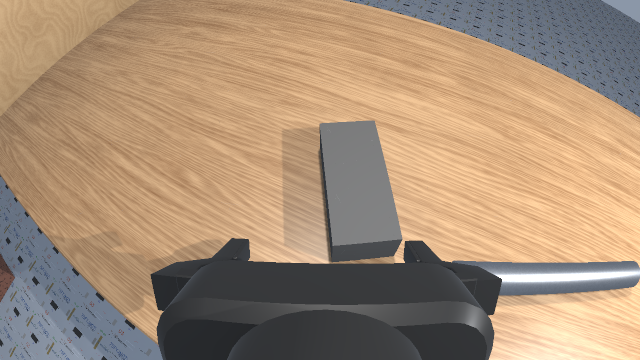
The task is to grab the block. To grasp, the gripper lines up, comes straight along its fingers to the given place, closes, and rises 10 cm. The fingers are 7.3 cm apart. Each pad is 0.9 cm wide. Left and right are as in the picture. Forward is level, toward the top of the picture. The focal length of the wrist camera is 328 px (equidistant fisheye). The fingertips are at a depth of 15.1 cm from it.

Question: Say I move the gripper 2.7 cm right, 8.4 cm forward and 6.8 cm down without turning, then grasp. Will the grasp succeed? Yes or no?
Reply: Yes
